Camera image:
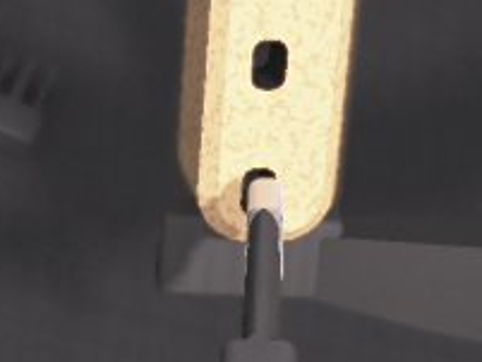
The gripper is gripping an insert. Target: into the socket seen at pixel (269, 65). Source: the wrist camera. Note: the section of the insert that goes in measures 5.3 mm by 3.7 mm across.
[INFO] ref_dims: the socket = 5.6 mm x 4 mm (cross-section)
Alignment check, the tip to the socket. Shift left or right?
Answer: Right
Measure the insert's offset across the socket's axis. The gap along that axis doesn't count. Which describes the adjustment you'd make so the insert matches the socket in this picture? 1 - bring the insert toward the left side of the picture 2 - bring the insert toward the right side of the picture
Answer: 2
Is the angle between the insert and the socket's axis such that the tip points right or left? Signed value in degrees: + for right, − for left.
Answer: 13
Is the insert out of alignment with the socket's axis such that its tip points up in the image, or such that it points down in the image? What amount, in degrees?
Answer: Up, 11°
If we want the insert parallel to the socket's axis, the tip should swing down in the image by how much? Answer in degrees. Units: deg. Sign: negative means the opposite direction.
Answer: 11
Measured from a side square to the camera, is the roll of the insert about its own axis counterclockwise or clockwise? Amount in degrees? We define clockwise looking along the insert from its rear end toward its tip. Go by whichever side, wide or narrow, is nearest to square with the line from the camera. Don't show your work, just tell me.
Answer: Counterclockwise, 3°
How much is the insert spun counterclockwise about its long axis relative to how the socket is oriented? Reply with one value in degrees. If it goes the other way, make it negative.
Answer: 7
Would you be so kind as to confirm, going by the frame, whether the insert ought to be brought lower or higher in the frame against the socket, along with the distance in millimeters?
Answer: Higher, 12.7 mm
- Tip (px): (266, 199)
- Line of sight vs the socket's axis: 20°
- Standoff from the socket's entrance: 6.5 mm
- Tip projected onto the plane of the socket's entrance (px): (253, 178)
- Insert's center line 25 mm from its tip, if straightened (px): (324, 294)
